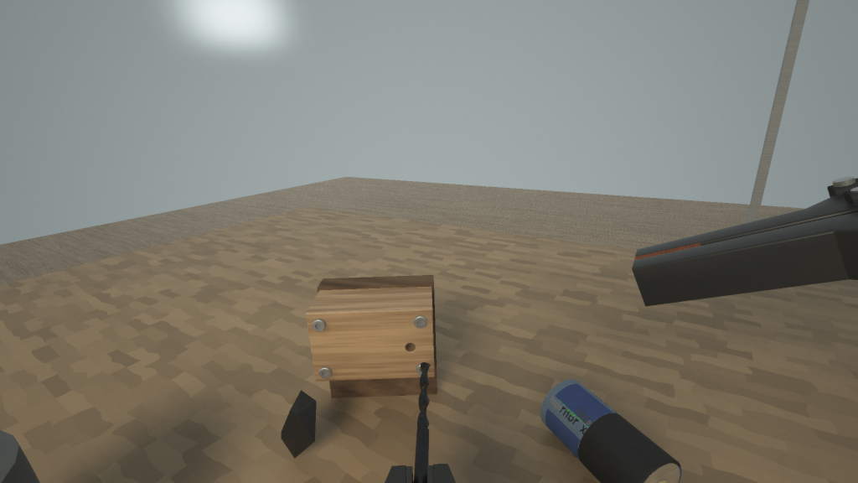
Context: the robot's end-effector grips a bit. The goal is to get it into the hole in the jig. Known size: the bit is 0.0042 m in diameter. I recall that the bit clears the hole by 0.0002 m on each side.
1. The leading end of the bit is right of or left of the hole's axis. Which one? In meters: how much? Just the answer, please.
right, 0.0068 m

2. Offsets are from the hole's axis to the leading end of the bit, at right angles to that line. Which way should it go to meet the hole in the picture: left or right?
Left

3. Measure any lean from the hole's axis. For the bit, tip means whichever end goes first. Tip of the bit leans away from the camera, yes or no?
No

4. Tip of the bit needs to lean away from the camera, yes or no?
Yes

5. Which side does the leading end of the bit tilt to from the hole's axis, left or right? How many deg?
right, 1.6 degrees

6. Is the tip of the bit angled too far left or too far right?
Too far right
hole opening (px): [410, 347]
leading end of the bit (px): [425, 364]
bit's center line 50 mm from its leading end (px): [421, 468]
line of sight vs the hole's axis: 33.4 degrees
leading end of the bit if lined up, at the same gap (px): [409, 363]
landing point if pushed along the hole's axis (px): [425, 348]
